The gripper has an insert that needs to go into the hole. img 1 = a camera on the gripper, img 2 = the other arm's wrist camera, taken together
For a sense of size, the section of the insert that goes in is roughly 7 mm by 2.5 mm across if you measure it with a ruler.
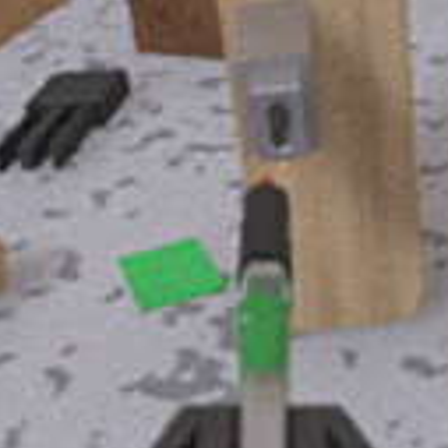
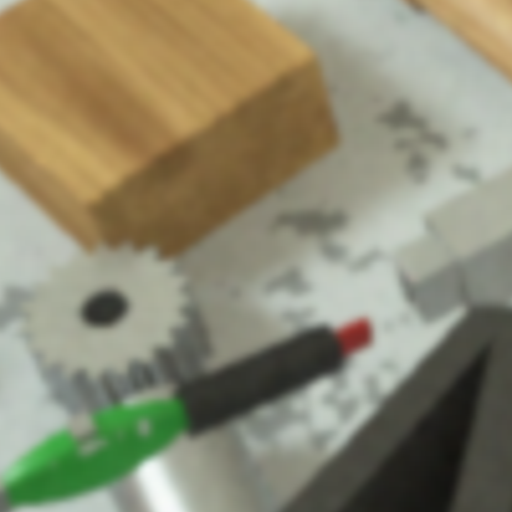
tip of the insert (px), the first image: (266, 199)
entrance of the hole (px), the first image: (279, 125)
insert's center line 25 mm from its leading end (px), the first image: (265, 268)
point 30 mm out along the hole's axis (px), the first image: (283, 227)
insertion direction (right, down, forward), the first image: [-0.01, -0.68, 0.74]
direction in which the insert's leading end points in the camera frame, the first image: [0.00, -0.56, 0.83]
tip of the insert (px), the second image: (368, 330)
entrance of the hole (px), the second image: (408, 290)
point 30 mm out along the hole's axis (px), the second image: (231, 386)
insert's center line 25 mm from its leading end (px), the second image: (220, 397)
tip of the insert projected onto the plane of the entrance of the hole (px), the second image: (406, 310)
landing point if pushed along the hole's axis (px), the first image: (266, 178)

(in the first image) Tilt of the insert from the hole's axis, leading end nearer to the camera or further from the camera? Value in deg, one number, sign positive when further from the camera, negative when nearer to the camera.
8

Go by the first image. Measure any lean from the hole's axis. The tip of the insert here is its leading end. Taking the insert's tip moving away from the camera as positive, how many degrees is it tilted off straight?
8°

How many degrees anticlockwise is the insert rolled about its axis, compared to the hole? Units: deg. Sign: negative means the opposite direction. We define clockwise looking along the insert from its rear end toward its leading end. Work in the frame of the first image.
-7

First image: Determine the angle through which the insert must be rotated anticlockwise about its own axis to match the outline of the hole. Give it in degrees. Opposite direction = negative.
7

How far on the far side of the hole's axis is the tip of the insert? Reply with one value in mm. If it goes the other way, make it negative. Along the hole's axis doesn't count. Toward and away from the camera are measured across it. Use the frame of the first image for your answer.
8.3

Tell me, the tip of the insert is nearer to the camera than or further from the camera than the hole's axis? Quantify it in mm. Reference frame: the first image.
8.3 mm further

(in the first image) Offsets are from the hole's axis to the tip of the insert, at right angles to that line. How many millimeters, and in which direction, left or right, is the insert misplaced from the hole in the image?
2.1 mm, left

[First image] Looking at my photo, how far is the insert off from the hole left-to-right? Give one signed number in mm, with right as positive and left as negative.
-2.1 mm
